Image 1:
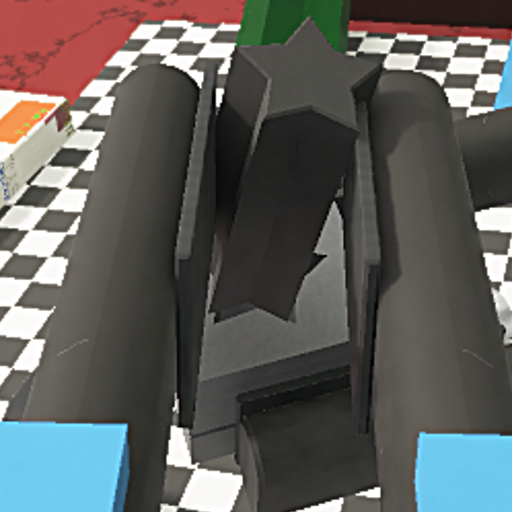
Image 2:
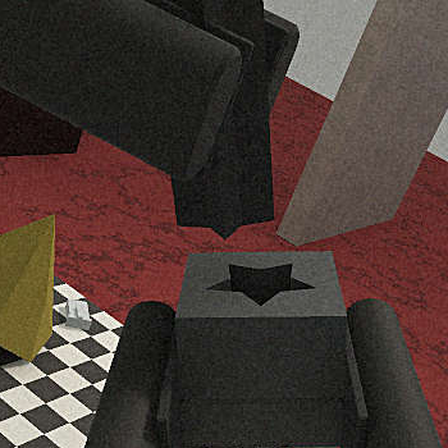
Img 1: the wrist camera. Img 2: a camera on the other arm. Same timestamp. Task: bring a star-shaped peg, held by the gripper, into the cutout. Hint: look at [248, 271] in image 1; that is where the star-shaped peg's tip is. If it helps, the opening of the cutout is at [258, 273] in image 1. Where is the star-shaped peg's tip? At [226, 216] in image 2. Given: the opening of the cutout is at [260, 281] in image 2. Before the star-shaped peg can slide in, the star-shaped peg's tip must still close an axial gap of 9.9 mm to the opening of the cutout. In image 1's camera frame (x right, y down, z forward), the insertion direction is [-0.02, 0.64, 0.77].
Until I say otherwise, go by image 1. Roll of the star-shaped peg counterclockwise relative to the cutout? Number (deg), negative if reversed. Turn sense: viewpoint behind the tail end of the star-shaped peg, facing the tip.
1
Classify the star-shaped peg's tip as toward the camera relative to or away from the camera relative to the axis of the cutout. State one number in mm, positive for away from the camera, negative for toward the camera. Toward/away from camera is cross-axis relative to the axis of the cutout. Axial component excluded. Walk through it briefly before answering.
Image 1: tip at [248, 271], cutout at [258, 273]
Image 2: tip at [226, 216], cutout at [260, 281]
Let g be the gap along the axis, d the offset away from image 1's camera, and s the offset to the right in image 1
s ≈ -1.3 mm
In image 1 it looks 0.2 mm out along the axis: 0.53 g + 0.85 d + 0.01 s = 0.2
In image 2 it looks 10.2 mm out along the axis: 0.92 g - 0.11 d - 0.38 s = 10.2
Solving: g = 9.8 mm, d = -5.9 mm
=> -5.9
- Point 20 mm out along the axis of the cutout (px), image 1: [259, 180]
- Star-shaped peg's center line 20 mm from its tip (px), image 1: [279, 172]
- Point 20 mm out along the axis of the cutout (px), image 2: [259, 157]
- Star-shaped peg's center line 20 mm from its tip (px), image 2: [214, 92]
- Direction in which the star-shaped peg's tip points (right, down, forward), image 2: [0.06, 0.81, 0.58]
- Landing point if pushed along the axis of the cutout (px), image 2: [227, 274]
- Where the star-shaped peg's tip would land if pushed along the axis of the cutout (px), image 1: [248, 314]
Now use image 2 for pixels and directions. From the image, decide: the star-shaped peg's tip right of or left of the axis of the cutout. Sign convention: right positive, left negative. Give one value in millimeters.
-5.3
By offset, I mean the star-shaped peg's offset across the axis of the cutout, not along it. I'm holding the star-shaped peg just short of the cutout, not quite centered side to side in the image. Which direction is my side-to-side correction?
Rightward.
